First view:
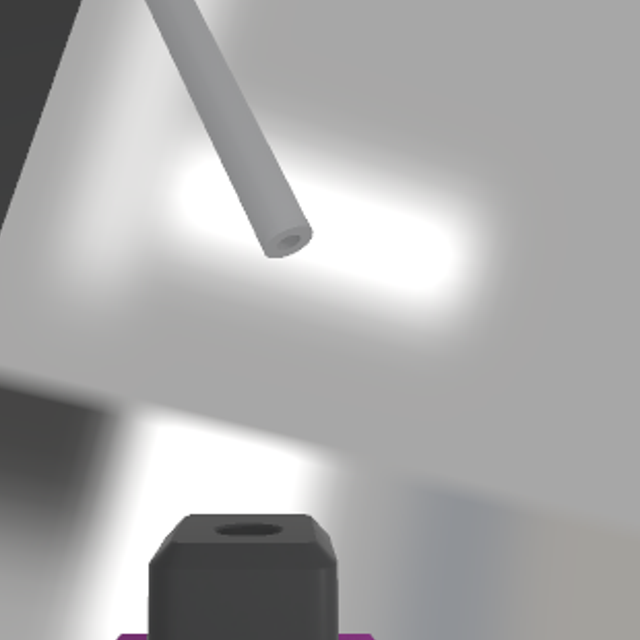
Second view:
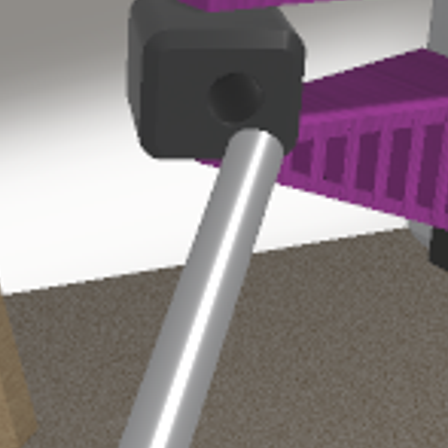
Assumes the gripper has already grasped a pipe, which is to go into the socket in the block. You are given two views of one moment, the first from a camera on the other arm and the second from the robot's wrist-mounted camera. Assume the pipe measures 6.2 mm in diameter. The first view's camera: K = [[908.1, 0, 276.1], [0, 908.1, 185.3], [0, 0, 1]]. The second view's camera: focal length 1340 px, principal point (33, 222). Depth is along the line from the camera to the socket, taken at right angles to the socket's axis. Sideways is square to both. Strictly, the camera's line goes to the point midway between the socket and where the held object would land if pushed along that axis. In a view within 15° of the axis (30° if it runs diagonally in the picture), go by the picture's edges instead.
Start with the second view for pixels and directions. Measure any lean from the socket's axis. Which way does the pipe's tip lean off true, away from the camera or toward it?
Toward
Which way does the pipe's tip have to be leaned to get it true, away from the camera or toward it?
Away
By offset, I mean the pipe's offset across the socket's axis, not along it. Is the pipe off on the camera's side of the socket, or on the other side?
the camera's side
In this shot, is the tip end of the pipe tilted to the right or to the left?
It's tilted to the right.
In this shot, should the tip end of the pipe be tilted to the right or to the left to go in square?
It should be tilted to the left.
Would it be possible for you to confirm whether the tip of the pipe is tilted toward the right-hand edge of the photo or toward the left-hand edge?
It is tilted toward the right-hand edge.
